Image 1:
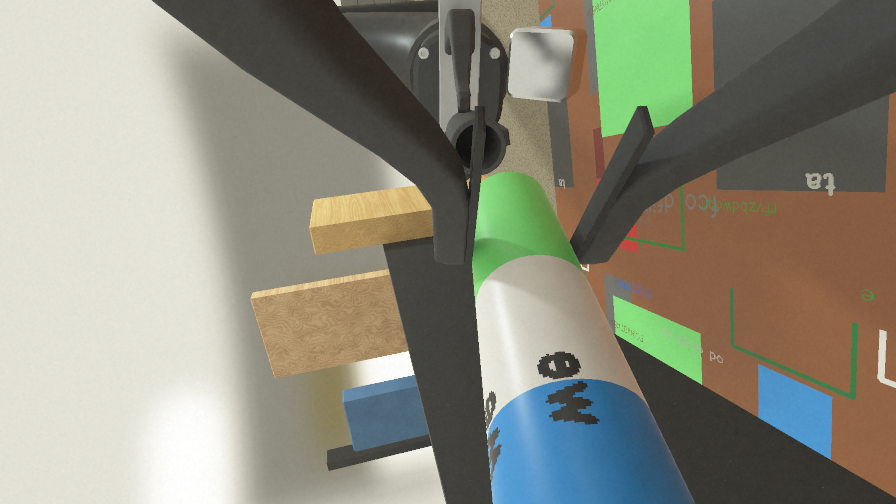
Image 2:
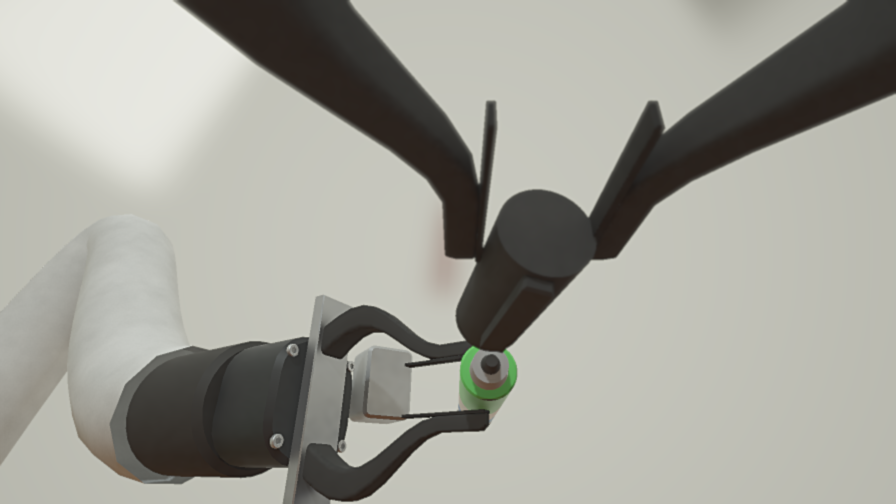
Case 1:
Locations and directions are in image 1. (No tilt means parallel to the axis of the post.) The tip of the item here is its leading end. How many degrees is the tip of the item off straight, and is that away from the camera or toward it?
9°, toward the camera
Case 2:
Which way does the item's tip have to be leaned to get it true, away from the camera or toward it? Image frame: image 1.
Away
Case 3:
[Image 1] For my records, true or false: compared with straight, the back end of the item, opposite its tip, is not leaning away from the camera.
False
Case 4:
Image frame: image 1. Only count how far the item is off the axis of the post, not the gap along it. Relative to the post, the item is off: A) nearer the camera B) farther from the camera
A
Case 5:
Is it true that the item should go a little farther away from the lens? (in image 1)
Yes
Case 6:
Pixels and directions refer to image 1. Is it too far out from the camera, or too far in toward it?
Too far in toward the camera, 3.2 mm.
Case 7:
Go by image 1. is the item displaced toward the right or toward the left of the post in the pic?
toward the left
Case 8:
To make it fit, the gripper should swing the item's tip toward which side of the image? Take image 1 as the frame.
Left
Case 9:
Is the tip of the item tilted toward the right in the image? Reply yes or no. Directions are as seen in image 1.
yes
